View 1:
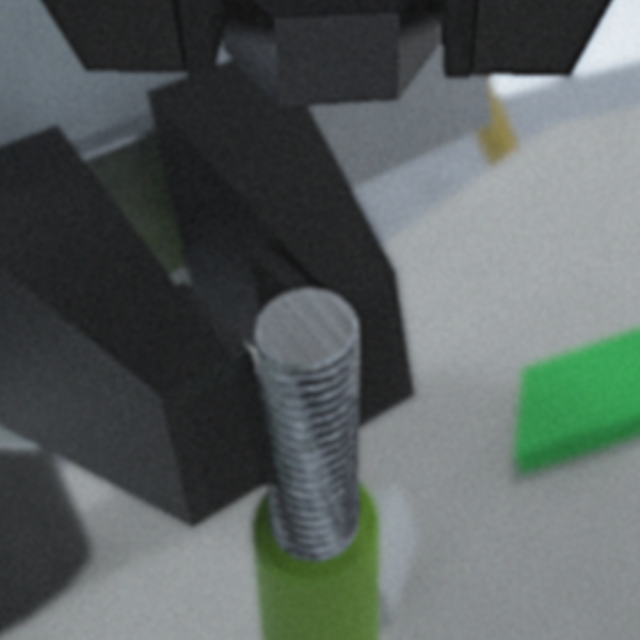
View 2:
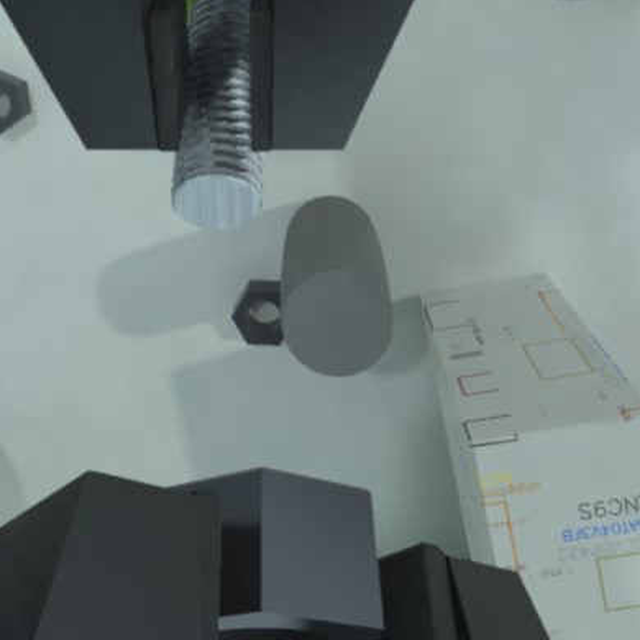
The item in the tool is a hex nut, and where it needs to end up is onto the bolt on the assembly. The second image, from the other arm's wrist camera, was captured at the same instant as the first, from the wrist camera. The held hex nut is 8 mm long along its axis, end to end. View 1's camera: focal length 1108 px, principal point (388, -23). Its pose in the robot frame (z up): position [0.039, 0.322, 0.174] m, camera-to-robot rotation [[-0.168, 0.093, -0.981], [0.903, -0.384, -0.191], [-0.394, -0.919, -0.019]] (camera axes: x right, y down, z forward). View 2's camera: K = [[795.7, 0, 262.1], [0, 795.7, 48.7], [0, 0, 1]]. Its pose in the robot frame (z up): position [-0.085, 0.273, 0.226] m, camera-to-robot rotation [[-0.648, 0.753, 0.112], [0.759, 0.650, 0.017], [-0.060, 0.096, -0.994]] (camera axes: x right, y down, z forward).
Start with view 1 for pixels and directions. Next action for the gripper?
Move the hex nut 3.4 mm left and 3.7 mm to the near side. Then slide it straight on.
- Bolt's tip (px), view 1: (306, 325)
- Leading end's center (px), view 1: (334, 47)
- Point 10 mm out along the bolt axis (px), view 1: (302, 249)
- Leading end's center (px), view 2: (261, 509)
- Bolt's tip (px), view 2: (216, 204)
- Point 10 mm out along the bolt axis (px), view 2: (212, 290)
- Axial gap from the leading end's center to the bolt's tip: 29.5 mm
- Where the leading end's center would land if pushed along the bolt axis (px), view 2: (261, 196)
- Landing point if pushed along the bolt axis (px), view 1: (340, 294)
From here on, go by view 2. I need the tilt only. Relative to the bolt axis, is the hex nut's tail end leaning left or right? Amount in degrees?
0°
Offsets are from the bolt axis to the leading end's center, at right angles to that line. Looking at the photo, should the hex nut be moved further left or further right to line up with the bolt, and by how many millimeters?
Further left, 4.7 mm
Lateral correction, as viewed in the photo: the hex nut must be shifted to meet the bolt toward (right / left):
Left
